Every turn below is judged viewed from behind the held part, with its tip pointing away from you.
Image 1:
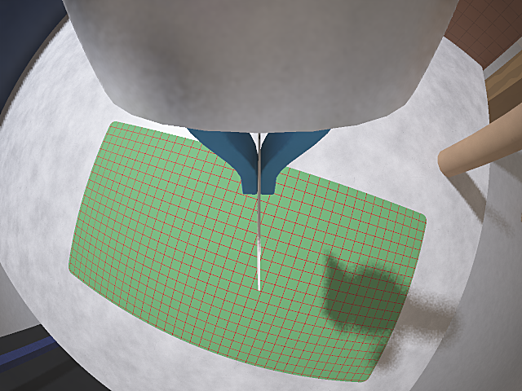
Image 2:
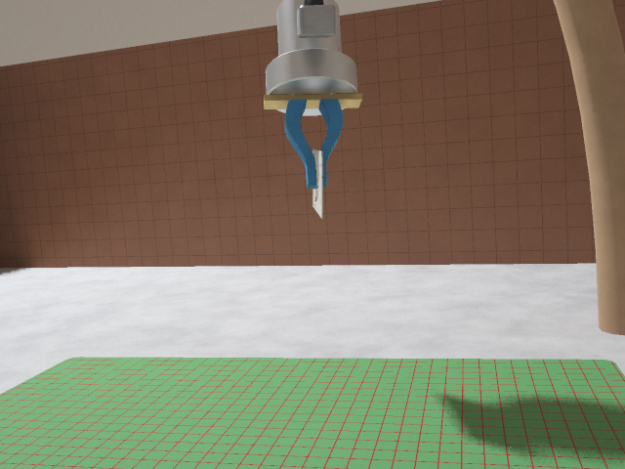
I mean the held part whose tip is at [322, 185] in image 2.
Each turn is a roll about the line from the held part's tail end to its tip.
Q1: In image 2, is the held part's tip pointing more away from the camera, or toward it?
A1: toward
